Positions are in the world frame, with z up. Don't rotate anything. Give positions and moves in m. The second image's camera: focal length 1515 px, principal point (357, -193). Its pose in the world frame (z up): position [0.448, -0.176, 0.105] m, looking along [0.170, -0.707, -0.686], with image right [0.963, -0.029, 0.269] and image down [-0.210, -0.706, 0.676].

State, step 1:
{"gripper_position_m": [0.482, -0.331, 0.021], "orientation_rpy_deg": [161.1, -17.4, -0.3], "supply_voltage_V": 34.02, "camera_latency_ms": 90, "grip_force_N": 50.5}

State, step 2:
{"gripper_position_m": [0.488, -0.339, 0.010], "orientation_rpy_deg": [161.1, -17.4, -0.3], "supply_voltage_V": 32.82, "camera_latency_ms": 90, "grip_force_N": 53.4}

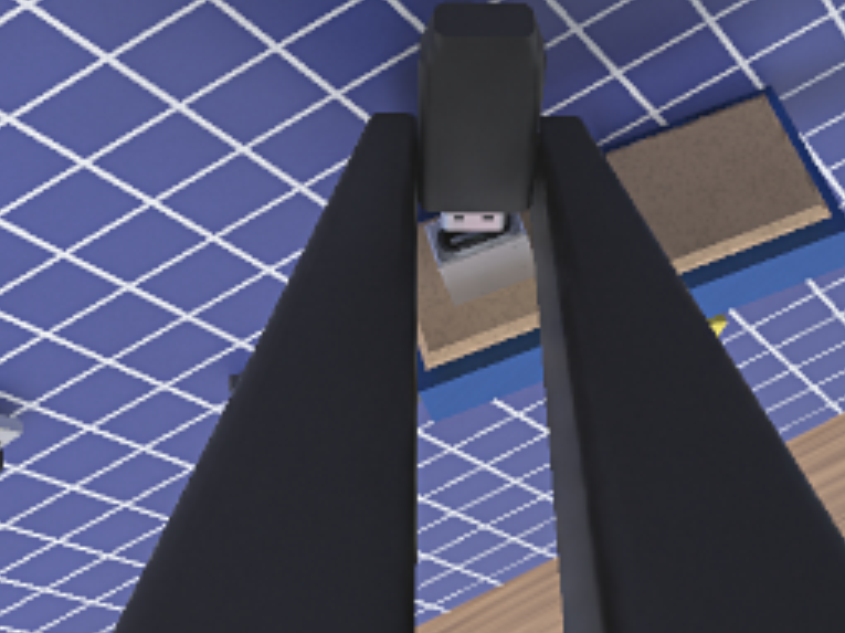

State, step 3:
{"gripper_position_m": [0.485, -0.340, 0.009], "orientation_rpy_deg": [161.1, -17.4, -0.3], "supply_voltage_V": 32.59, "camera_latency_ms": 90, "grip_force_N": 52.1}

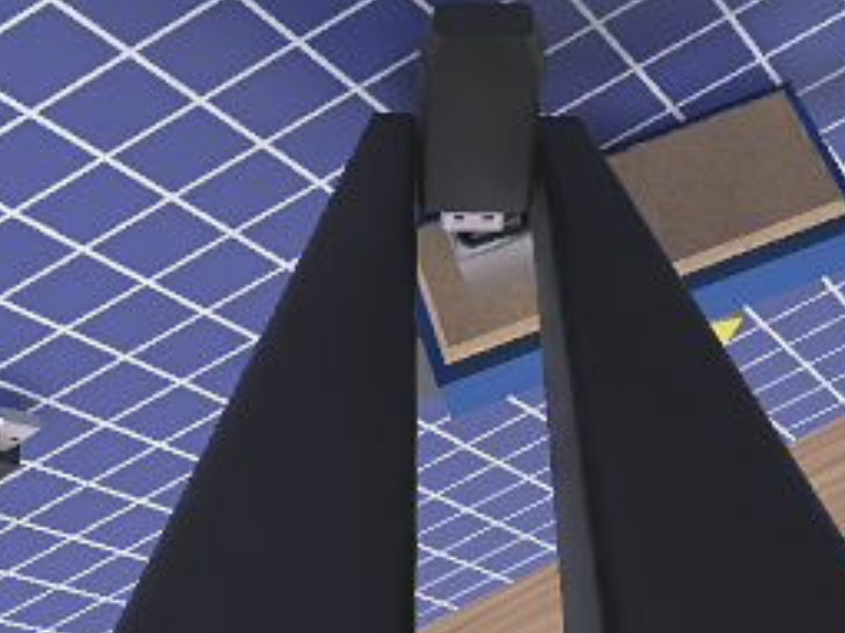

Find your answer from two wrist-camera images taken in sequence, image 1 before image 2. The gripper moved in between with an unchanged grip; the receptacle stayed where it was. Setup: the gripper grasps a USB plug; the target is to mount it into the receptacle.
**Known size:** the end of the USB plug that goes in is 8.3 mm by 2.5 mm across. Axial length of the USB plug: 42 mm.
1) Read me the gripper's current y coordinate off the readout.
-0.340 m

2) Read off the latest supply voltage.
32.59 V
